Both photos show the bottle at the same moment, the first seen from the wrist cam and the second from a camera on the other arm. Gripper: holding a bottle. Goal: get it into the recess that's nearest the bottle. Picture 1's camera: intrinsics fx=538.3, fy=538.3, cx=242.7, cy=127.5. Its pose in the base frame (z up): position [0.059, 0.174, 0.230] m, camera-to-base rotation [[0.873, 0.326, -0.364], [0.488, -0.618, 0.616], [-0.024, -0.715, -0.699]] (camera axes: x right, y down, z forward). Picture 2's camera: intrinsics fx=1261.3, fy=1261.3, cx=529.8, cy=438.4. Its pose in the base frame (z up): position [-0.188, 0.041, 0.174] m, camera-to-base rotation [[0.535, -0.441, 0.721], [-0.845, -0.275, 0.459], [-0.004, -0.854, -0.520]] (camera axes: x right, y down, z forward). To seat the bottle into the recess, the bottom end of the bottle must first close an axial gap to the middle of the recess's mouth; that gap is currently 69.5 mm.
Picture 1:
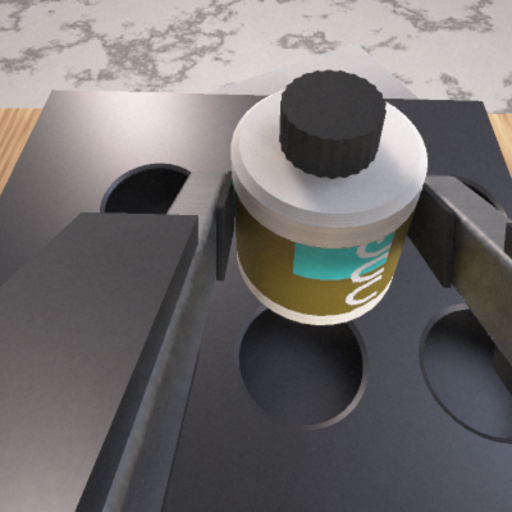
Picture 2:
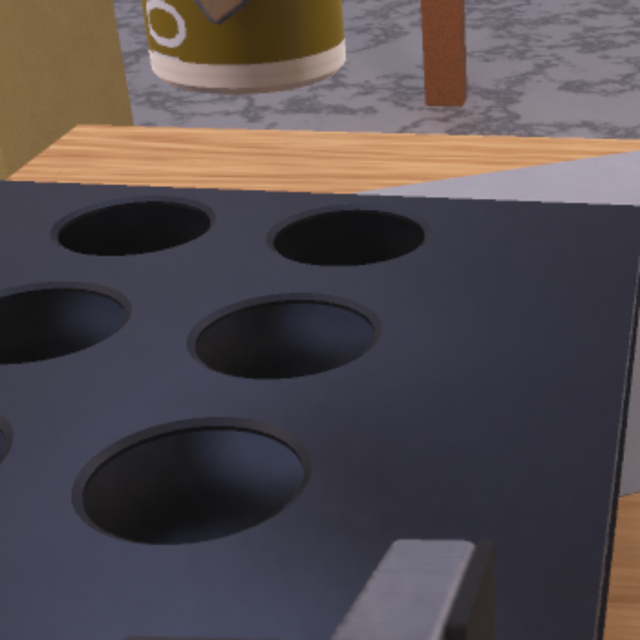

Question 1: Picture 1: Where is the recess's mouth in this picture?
(300, 356)
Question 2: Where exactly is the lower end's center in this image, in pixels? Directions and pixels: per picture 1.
(314, 253)
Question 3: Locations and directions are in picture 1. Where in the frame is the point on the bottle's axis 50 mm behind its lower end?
(329, 133)
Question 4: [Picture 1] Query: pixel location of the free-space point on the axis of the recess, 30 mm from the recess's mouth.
(305, 319)
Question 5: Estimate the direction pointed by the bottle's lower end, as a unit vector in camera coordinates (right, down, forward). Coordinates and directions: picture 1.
[0.02, 0.71, 0.70]
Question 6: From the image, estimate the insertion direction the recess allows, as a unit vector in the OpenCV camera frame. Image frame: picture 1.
[0.02, 0.72, 0.70]
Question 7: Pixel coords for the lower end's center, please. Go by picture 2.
(251, 69)
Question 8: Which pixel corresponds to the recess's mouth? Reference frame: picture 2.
(285, 333)
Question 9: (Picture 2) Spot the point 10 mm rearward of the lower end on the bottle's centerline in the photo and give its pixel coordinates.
(246, 26)
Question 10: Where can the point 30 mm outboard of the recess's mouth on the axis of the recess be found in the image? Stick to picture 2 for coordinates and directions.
(272, 227)
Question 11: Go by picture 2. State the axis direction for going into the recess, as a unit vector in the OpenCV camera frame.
[0.00, 0.85, 0.52]
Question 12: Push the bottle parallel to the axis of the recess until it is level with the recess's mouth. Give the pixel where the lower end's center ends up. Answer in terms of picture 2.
(282, 332)
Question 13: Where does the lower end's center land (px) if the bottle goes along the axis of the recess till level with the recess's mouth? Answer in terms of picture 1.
(301, 354)
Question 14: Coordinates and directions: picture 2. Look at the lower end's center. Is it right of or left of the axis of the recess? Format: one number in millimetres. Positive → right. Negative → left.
-0.7
